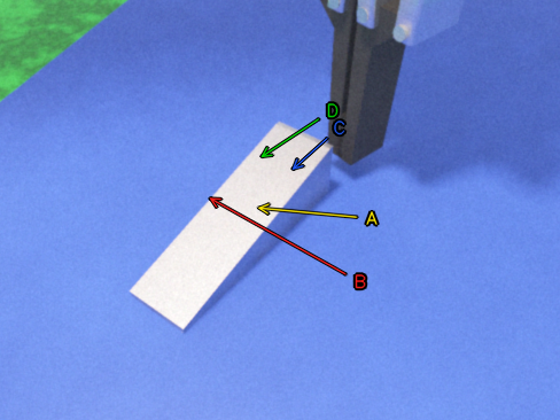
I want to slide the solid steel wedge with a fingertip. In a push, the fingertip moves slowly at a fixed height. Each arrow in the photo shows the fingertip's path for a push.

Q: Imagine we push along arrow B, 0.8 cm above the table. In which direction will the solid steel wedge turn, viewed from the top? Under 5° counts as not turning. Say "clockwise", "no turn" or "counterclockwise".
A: clockwise

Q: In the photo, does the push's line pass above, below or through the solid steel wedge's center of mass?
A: Below it

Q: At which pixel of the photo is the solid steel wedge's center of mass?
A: (255, 208)

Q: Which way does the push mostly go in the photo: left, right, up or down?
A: left
